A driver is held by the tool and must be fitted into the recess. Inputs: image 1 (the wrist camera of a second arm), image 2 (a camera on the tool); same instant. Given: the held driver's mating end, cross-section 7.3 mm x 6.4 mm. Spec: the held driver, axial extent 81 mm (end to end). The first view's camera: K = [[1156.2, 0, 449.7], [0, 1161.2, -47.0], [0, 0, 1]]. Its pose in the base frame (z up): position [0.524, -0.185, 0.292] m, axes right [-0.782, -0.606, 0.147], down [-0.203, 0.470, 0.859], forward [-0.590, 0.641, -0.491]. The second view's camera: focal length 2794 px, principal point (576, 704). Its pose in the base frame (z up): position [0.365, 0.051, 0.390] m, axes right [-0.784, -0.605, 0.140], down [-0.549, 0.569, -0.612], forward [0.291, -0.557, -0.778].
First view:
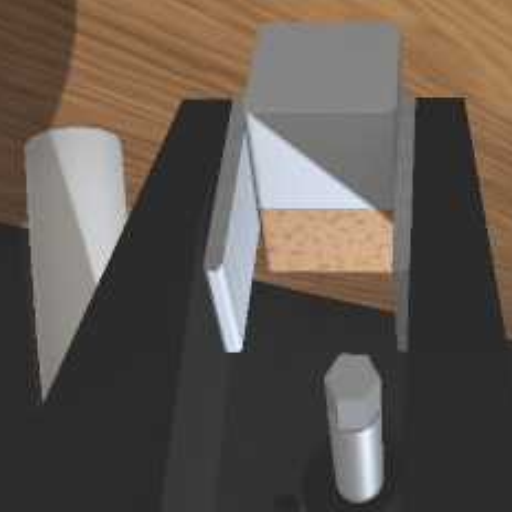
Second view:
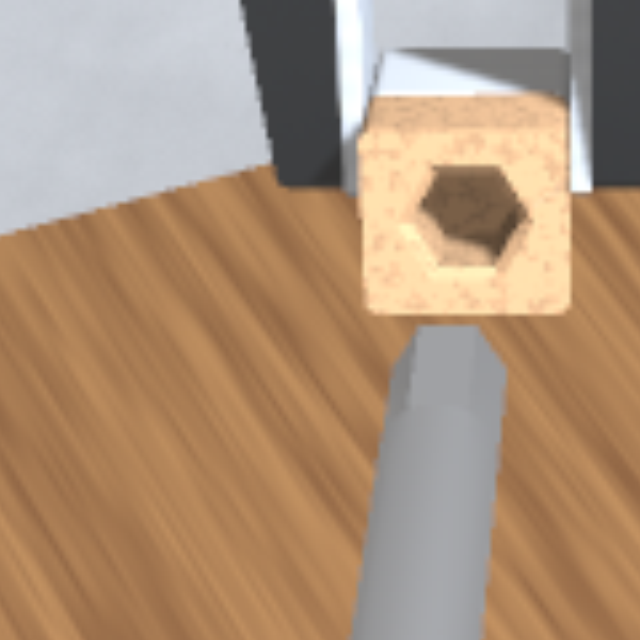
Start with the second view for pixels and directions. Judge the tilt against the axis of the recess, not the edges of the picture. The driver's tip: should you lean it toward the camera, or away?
away
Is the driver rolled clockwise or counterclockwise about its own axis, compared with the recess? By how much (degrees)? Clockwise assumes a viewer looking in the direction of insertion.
0 degrees
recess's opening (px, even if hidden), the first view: (338, 222)
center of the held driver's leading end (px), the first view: (352, 376)
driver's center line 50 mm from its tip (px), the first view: (361, 499)
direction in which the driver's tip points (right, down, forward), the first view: [0.03, -0.67, -0.74]
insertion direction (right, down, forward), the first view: [0.00, -0.81, -0.58]
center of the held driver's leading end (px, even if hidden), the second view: (450, 365)
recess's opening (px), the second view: (465, 223)
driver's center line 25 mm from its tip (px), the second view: (420, 603)
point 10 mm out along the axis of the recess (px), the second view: (460, 266)
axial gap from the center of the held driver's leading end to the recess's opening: 29.5 mm
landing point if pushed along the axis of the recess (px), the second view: (465, 224)
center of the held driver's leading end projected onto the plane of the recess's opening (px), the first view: (338, 221)
